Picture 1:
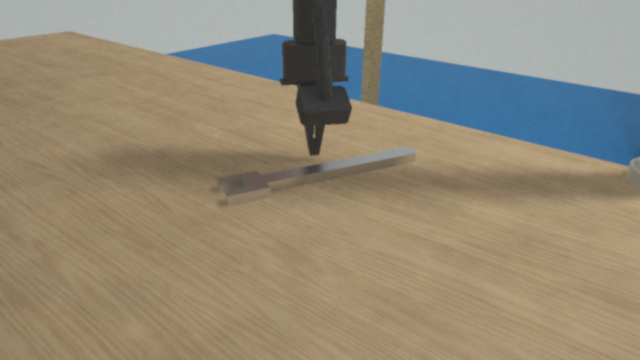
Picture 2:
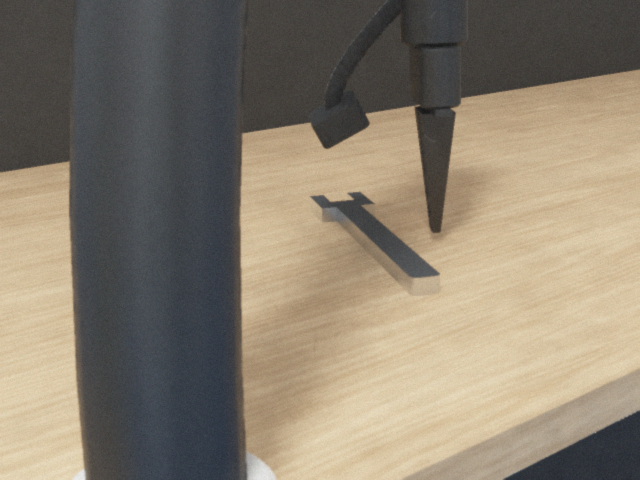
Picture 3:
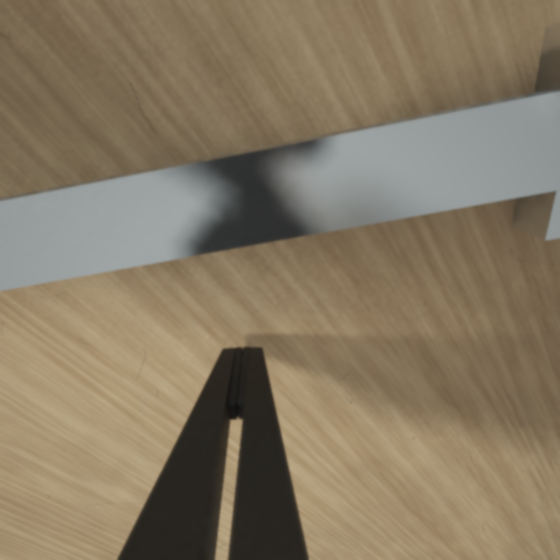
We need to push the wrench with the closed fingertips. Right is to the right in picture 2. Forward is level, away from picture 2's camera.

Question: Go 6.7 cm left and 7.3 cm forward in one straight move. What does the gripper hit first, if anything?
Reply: The wrench
